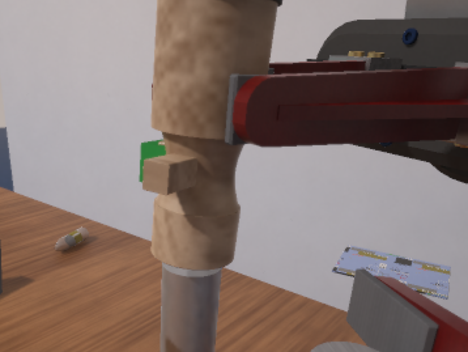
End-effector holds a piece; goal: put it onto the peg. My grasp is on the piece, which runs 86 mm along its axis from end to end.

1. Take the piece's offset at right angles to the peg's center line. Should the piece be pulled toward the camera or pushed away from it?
pushed
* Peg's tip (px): (192, 263)
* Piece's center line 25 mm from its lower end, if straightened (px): (197, 156)
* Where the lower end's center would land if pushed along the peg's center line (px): (191, 280)
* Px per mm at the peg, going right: 3.5
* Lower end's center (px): (192, 253)
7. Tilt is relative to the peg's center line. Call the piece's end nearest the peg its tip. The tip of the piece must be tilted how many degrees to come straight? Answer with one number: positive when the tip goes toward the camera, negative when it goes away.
-2°
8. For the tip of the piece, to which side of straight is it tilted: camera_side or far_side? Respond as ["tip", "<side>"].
["tip", "camera_side"]
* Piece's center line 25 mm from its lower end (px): (202, 156)
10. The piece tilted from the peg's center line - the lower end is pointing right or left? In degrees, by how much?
2 deg left
